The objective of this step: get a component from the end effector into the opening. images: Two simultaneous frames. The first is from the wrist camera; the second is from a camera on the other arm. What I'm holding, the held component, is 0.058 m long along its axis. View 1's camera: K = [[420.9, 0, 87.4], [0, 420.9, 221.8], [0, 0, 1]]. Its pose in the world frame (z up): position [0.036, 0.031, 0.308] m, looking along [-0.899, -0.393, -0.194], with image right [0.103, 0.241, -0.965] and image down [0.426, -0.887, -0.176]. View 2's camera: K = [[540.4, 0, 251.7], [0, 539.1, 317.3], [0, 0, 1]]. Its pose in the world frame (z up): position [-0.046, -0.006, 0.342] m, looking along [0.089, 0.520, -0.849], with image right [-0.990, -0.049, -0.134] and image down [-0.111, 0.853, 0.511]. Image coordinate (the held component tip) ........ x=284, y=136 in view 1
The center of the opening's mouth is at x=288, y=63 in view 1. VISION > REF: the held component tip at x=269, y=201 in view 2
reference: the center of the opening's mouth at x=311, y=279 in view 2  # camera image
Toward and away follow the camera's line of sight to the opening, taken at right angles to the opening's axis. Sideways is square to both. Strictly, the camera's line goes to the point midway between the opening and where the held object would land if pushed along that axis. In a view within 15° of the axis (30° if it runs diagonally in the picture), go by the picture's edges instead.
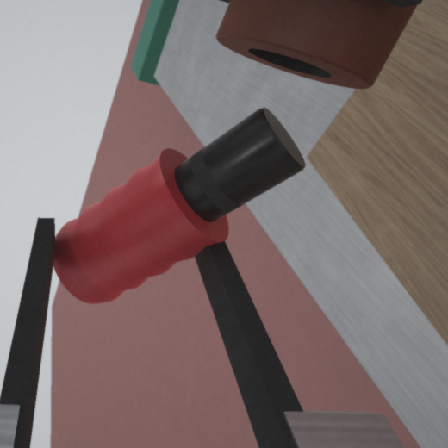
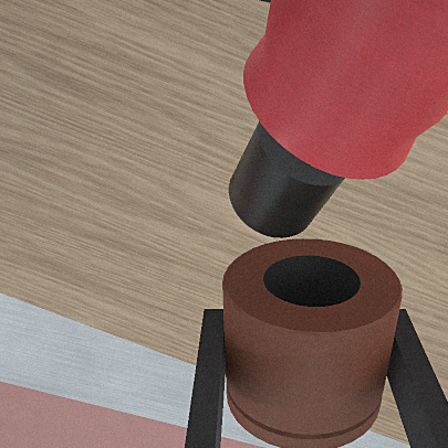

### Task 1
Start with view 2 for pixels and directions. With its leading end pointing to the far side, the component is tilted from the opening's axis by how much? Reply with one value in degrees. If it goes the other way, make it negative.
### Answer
+26
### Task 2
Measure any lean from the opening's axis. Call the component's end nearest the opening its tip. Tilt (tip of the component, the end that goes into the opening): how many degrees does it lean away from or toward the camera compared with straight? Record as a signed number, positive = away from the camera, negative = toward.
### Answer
26°
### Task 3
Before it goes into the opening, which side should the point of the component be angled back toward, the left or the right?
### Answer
It should be angled back toward the right.
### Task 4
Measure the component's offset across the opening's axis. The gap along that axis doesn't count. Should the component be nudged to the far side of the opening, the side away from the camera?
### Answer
No
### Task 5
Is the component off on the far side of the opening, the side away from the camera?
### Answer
Yes
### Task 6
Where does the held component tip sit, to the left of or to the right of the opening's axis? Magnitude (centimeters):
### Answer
left, 0.7 cm
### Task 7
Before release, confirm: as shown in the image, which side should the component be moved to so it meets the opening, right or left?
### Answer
Right
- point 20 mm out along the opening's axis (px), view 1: x=242, y=159
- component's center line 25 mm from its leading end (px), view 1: x=180, y=203
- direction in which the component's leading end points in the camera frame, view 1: [0.67, -0.48, -0.56]
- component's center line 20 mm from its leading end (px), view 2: x=328, y=107
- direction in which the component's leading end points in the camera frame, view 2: [-0.35, 0.42, 0.84]
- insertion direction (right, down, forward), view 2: [0.00, 0.81, 0.59]
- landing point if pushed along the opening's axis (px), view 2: x=268, y=271
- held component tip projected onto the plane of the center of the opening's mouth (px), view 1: x=319, y=68
